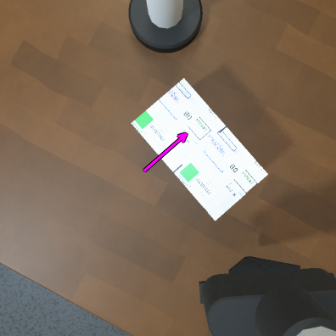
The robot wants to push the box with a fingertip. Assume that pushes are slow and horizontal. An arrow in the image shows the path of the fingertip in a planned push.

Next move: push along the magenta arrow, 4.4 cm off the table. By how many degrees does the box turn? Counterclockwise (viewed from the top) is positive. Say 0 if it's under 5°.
-36
